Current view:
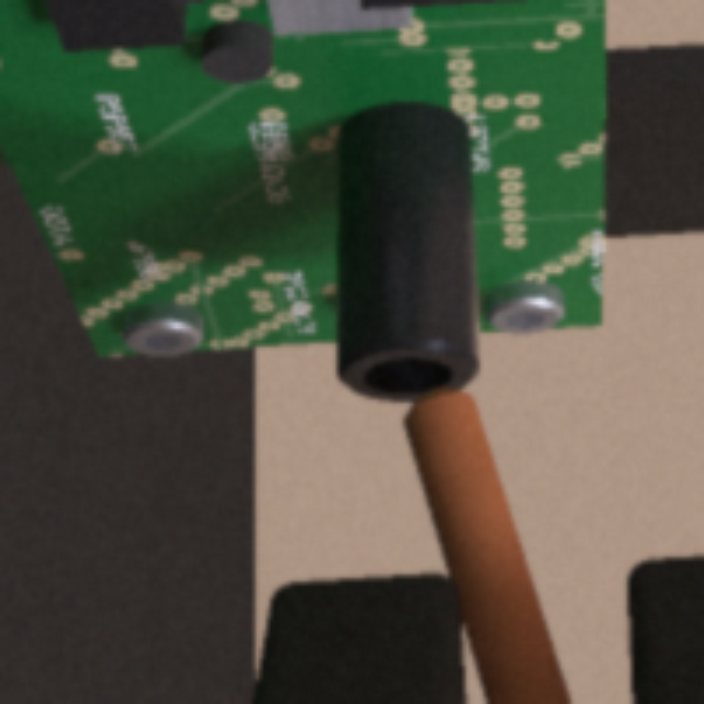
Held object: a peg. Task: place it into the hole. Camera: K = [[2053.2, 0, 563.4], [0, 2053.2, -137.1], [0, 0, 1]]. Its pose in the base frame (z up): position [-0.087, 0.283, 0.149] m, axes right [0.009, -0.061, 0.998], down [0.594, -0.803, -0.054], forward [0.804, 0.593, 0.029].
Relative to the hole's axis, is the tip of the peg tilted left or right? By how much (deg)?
15° left

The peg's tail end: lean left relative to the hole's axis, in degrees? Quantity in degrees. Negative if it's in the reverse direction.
-15

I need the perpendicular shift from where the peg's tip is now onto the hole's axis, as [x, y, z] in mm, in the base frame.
[1.6, 0.0, -1.6]

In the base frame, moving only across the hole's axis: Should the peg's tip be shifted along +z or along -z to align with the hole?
-z

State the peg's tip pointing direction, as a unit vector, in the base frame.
[0.00, 0.97, -0.26]

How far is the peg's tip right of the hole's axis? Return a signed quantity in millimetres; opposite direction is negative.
1.5

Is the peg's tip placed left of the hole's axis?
no

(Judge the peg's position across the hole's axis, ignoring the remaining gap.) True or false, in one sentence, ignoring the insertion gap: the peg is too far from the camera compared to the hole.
False, it is not too far from the camera.

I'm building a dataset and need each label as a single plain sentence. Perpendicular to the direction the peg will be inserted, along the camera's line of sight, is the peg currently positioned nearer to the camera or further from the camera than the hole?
It is positioned nearer to the camera.

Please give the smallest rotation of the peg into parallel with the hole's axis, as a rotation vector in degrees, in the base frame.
[15, 0, -1]
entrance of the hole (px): (408, 376)
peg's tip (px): (435, 400)
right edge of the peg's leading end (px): (460, 393)
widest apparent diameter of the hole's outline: 90 px
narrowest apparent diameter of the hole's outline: 36 px
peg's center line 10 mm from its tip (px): (489, 574)
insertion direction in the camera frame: [-0.06, -0.80, 0.60]
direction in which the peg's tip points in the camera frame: [-0.32, -0.76, 0.57]
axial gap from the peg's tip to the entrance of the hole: 2.2 mm
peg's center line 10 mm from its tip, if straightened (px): (440, 583)
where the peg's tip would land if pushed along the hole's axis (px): (434, 363)
